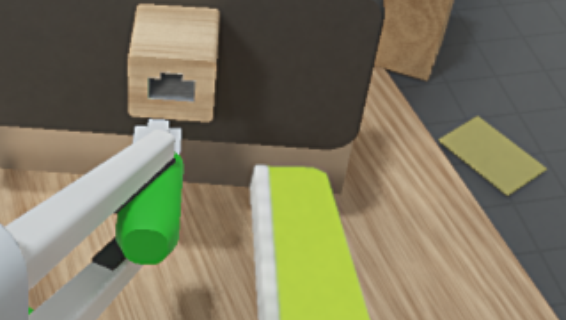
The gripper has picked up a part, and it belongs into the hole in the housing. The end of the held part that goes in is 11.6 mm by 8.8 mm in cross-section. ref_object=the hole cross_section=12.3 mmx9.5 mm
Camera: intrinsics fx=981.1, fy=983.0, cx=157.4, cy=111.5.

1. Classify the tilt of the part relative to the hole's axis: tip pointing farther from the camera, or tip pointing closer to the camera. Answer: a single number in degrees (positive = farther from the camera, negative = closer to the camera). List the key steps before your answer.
If it were straight, the part would be seen about 47° from end-on
It's seen about 30° from end-on
Its rear end leans 47 - 30 = 17° closer to the camera, so its tip points farther from the camera
Answer: 17
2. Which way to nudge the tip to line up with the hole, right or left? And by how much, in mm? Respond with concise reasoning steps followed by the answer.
Tip at [157, 138], hole at [171, 89]
Gap along the axis ≈ 18.2 mm
Pushed straight in, it lands at [164, 89]
Its miss has a component of 7.1 px left
Scale that way ≈ 3.72 px/mm
Offset = 7.1 / 3.72 = 1.9 mm
Answer: 1.9 mm right
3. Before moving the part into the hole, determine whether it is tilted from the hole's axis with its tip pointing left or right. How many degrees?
1° left
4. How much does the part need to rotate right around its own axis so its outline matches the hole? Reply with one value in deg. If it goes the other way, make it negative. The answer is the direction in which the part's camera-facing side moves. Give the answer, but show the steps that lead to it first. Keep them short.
Across its tip, its midline runs from [135, 136] to [180, 140]
Matched to the hole, that would run from [135, 137] to [180, 139]
So it's rolled about 1° right
Answer: -1
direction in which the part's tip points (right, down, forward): [0.06, -0.48, 0.88]
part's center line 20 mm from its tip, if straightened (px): [150, 198]
